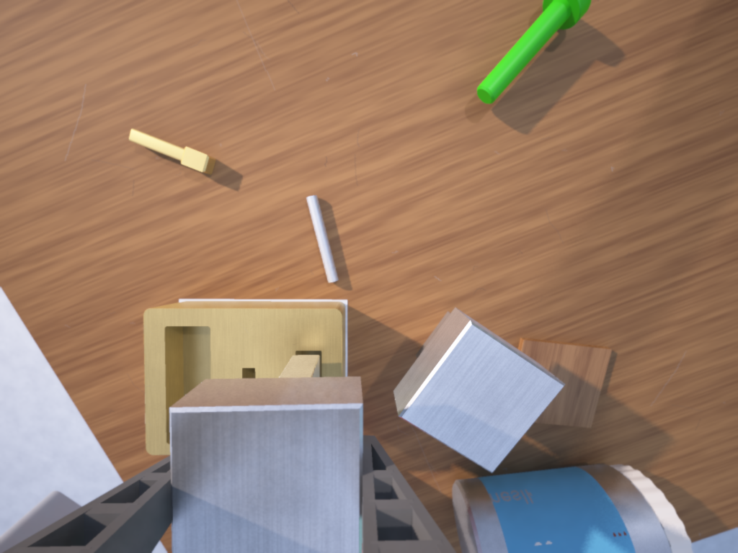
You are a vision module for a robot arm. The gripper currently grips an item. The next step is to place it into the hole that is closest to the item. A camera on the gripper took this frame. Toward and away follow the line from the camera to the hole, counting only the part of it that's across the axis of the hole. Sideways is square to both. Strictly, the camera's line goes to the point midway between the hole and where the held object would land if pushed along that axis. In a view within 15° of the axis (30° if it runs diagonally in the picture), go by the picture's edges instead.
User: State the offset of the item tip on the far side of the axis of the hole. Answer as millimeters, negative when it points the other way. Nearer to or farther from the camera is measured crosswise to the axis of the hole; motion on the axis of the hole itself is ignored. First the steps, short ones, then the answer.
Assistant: Leading end at [305, 390], hole at [308, 385]
Gap along the axis ≈ 8.2 mm
Pushed straight in, it lands at [308, 385]
Its miss has a component of 0.0 px nearer to the camera
Scale that way ≈ 1.74 px/mm
Offset = 0.0 / 1.74 = 0.0 mm
Answer: 0.0
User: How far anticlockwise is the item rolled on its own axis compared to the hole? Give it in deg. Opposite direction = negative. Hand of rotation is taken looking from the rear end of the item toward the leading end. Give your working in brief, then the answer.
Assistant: Across its leading end, its midline runs from [292, 391] to [319, 390]
Matched to the hole, that would run from [292, 391] to [319, 390]
So it's rolled about 0°
Answer: 0
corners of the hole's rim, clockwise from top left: [295, 350], [321, 350], [321, 419], [295, 419]
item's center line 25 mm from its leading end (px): [298, 413]
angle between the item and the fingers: 2°
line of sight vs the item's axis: 24°
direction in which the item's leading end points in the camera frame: [-0.06, -0.04, 1.00]
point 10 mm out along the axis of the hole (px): [305, 392]
